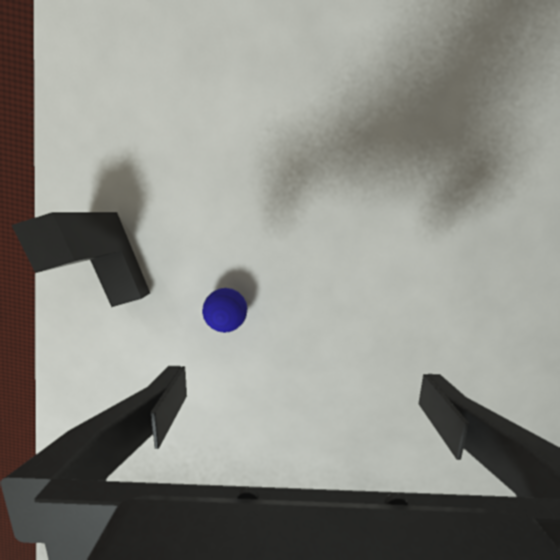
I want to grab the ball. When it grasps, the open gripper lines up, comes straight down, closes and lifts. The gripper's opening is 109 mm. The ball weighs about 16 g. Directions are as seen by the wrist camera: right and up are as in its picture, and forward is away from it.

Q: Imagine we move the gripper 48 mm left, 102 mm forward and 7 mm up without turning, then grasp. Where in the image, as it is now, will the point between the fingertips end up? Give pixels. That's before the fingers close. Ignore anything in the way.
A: [235, 330]

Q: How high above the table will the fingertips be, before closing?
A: 22 mm

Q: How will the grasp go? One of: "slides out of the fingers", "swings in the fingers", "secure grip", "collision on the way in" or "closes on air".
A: slides out of the fingers

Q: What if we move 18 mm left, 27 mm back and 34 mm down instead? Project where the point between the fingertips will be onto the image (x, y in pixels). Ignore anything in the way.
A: [259, 504]
